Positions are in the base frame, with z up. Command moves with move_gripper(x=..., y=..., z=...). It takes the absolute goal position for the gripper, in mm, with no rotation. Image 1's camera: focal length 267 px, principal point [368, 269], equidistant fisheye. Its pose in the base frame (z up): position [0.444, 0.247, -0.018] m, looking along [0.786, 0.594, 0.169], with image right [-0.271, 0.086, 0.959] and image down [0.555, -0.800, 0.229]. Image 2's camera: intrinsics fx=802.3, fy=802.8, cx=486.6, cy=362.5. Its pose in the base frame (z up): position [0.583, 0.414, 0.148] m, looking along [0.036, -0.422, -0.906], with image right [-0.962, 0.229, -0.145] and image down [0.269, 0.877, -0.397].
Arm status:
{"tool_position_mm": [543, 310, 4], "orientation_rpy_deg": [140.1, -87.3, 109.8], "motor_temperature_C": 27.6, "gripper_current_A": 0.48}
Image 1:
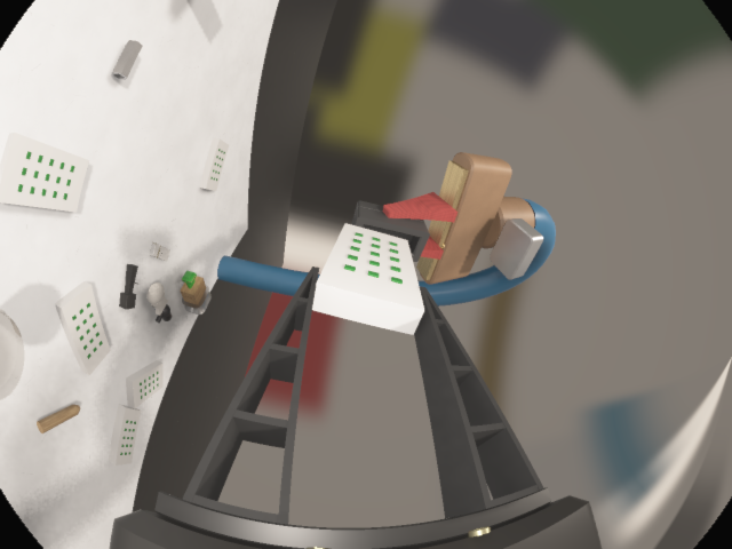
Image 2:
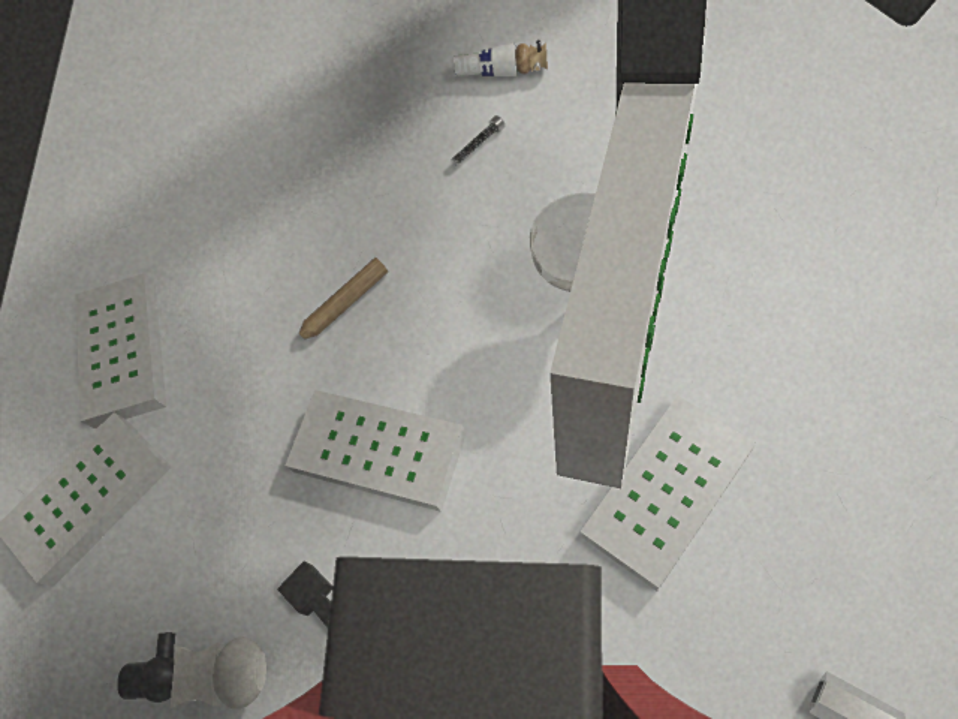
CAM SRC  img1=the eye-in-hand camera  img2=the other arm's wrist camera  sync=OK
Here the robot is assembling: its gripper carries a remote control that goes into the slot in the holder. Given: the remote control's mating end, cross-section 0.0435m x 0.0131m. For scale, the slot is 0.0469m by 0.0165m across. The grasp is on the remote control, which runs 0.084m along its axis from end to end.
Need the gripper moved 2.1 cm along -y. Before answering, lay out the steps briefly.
Now at [543, 310, 4]
Move by [0, -21, 0]
x: 543 + 0 = 543
y: 310 - 21 = 289
z: 4 + 0 = 4
Final answer: move_gripper(x=543, y=289, z=4)
